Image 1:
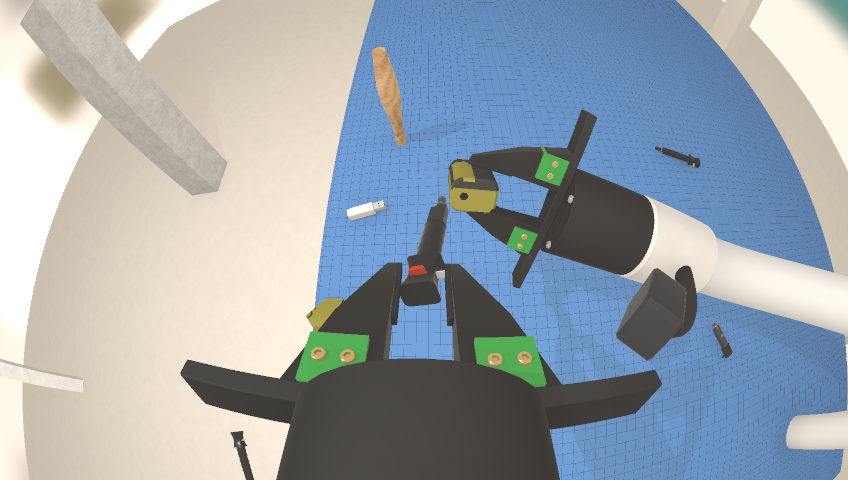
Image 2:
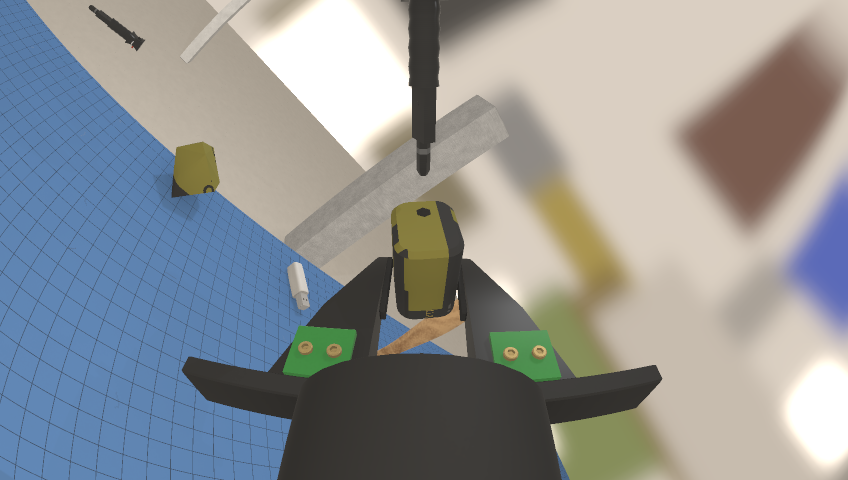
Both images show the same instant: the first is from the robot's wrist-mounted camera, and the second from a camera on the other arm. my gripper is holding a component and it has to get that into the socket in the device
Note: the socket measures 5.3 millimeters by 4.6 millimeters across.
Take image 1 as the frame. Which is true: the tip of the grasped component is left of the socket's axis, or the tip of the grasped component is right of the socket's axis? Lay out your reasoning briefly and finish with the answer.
Leading end at (442,197), socket at (464,196)
Gap along the axis ≈ 7.1 mm
Pushed straight in, it lands at (442,192)
Its miss has a component of 21.3 px left
Scale that way ≈ 1.72 px/mm
Offset = 21.3 / 1.72 = 12.4 mm
=> Left
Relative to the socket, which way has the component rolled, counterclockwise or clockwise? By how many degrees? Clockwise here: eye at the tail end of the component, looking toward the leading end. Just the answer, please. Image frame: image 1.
21° counterclockwise
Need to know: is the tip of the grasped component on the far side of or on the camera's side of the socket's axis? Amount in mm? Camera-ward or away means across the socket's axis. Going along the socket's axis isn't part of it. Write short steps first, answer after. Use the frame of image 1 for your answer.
Image 1: leading end at (442,197), socket at (464,196)
Image 2: leading end at (423,174), socket at (423,212)
Let g be the gap along the axis, d the offset away from image 1's camera, and s the offset to the right in image 1
s ≈ -12.4 mm
In image 1 it looks -1.2 mm out along the axis: 0.44 g + 0.89 d + 0.07 s = -1.2
In image 2 it looks 13.5 mm out along the axis: 0.79 g - 0.21 d - 0.57 s = 13.5
Solving: g = 7.1 mm, d = -3.9 mm
=> 3.9 mm to the camera's side
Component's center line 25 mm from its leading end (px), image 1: (437,220)
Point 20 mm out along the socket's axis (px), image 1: (466,212)
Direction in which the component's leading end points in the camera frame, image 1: [0.15, -0.55, 0.82]
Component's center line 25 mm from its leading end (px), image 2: (423,106)
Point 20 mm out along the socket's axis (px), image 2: (425,160)
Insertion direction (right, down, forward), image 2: [-0.03, 0.73, 0.68]
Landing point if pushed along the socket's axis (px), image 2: (422,190)
